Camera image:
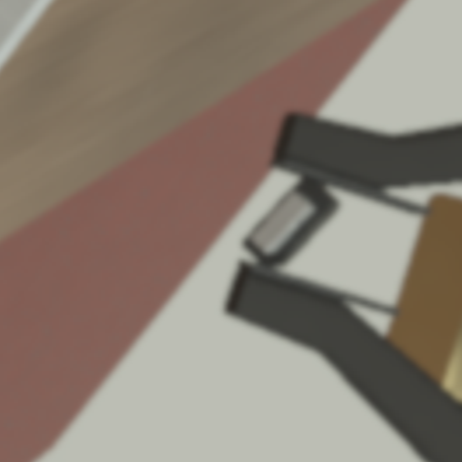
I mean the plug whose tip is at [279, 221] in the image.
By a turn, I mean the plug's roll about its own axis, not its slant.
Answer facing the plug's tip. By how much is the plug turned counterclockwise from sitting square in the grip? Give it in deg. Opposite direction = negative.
-26
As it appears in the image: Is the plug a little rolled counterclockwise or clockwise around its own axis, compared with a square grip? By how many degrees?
Clockwise, 26 degrees
